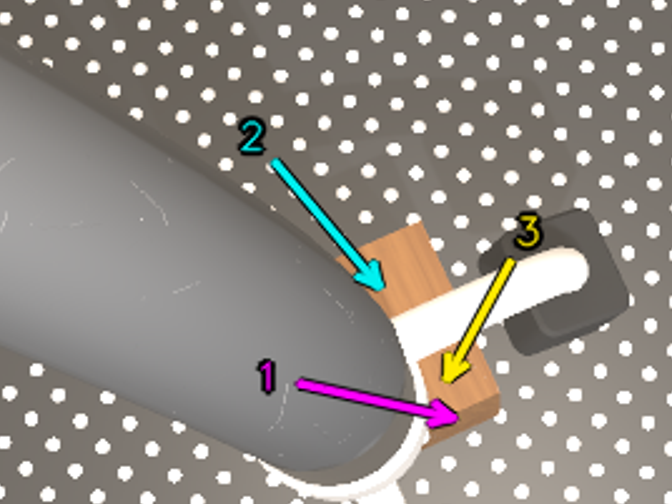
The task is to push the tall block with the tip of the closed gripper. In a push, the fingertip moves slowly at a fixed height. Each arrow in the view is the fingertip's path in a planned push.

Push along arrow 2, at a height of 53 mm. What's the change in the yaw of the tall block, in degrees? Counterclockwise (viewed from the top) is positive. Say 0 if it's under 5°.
0
